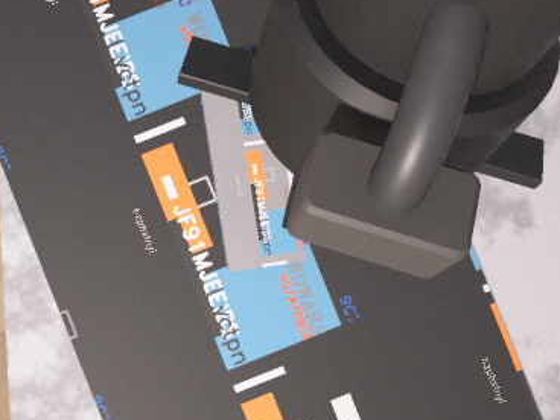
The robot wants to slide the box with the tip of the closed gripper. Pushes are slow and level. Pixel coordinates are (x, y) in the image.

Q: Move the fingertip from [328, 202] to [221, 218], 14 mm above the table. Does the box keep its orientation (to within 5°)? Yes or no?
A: No
